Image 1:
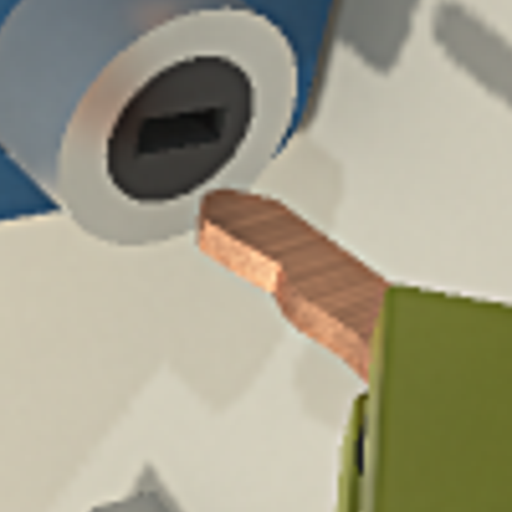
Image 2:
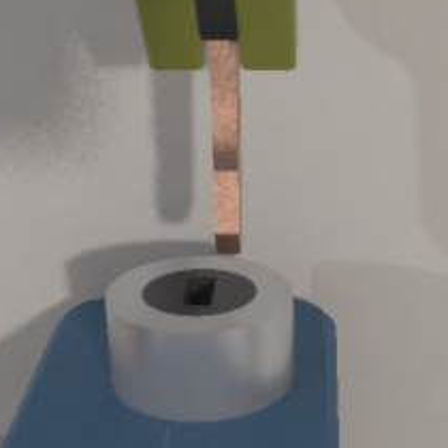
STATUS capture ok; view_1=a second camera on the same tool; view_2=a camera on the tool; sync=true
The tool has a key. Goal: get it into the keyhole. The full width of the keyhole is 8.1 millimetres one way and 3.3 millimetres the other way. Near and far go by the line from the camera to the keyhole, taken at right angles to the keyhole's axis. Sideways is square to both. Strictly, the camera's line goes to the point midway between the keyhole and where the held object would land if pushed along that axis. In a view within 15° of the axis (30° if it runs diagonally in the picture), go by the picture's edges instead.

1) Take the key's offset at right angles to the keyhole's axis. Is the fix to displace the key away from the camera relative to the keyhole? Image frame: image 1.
No
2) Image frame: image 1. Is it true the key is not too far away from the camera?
No
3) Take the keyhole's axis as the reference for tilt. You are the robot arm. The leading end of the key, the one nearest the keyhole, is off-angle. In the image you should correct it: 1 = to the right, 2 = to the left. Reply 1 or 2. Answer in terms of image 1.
1
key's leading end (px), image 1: [211, 204]
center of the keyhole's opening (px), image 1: [181, 130]
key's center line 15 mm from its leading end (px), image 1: [348, 309]
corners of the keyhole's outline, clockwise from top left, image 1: [141, 119], [228, 104], [219, 140], [133, 155]
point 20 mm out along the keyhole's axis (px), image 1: [345, 271]
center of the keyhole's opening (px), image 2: [199, 291]
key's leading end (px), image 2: [229, 250]
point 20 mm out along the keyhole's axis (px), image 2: [191, 123]
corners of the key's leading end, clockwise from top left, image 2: [218, 247], [241, 247], [240, 253], [216, 253]
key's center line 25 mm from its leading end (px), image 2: [224, 24]
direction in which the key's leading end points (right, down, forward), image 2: [-0.01, 0.92, 0.40]
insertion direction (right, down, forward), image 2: [-0.01, 0.88, 0.48]
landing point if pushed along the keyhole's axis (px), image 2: [230, 292]
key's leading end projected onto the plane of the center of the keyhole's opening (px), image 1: [171, 169]
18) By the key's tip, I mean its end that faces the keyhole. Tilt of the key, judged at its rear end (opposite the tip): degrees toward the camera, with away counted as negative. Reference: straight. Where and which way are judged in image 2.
-5°
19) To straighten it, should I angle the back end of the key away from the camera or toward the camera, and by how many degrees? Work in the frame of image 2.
Toward the camera, 5 degrees
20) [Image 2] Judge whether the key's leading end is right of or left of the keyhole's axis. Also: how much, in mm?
right, 3.6 mm
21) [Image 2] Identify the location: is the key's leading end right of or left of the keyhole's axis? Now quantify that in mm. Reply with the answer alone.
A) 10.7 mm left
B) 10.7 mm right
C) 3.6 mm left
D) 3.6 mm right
D
